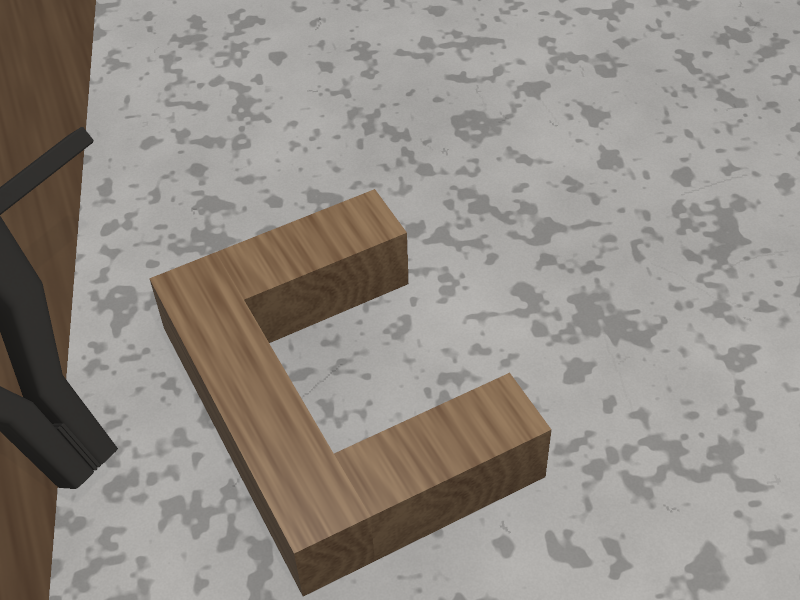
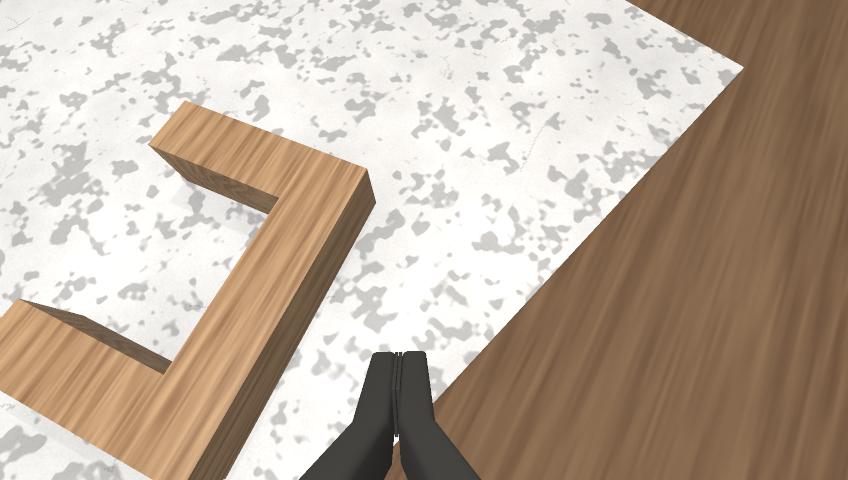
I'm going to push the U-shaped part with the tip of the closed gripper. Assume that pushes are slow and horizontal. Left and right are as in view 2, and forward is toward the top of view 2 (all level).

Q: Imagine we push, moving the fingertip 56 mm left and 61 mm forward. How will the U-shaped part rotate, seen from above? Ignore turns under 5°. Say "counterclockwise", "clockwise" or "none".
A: counterclockwise

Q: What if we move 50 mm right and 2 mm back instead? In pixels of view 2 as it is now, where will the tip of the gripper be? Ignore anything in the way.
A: (550, 381)

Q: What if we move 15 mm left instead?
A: (354, 374)

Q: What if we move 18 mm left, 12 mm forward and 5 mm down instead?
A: (351, 339)
